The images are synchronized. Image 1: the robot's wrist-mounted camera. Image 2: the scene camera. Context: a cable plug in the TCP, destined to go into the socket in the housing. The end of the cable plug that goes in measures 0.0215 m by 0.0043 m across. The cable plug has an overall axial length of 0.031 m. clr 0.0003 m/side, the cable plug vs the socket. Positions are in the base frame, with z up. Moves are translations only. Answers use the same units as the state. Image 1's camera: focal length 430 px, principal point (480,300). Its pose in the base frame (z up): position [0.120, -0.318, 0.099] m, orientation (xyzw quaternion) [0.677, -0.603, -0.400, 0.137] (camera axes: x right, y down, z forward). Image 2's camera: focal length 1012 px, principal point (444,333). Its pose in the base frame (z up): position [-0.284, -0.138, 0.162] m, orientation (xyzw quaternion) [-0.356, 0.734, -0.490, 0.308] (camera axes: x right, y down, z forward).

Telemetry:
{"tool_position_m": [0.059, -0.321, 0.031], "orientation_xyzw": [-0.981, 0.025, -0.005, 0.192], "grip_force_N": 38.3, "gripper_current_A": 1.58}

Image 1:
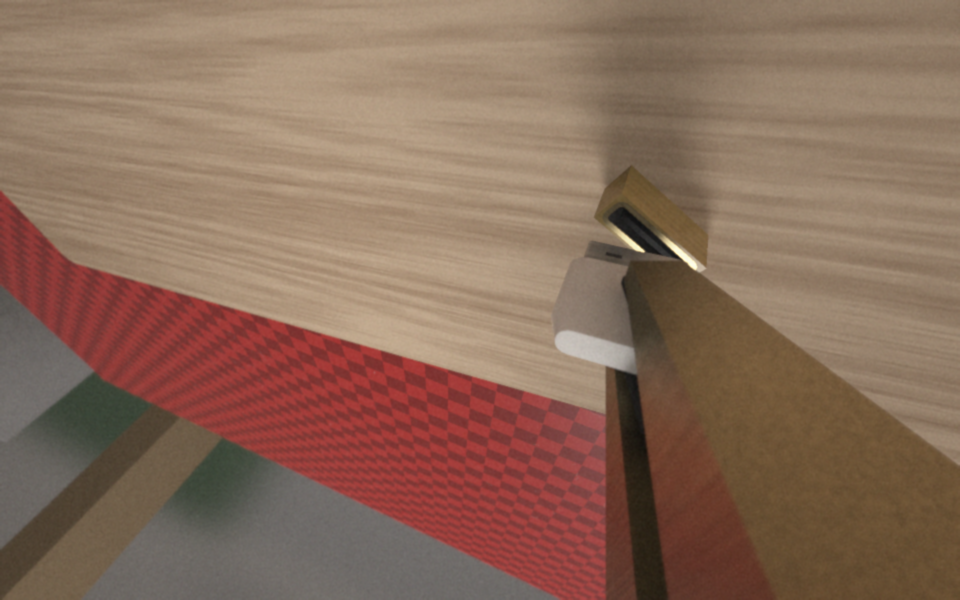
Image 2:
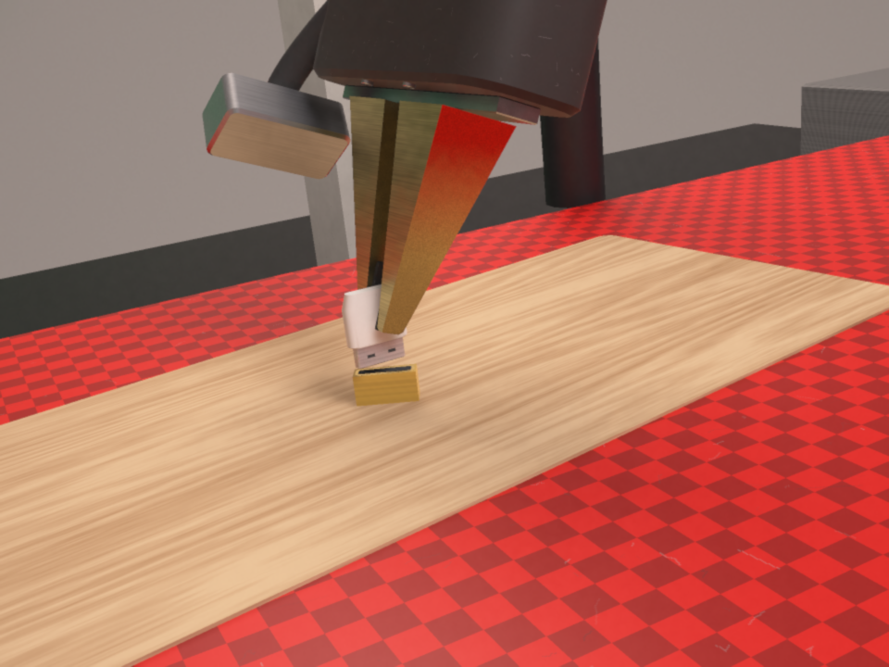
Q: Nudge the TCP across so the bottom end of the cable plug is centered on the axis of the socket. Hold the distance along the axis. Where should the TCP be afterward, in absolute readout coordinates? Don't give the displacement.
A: [0.060, -0.323, 0.031]
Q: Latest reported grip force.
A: 38.3 N
